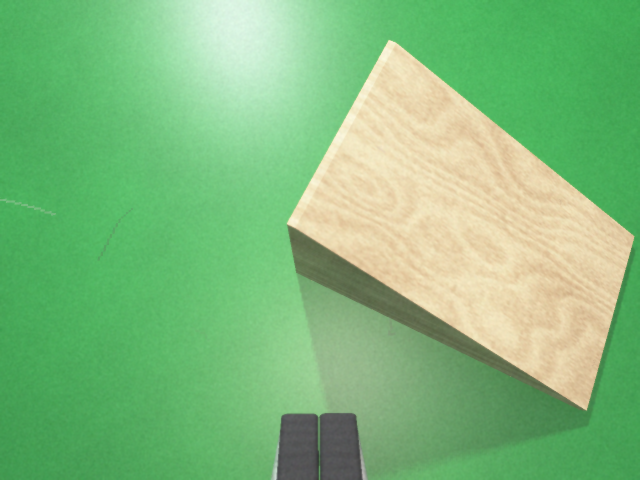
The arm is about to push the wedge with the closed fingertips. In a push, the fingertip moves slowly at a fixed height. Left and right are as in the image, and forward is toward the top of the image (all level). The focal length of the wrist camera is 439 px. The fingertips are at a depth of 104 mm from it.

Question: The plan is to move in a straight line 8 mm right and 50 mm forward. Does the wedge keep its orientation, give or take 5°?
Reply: No.
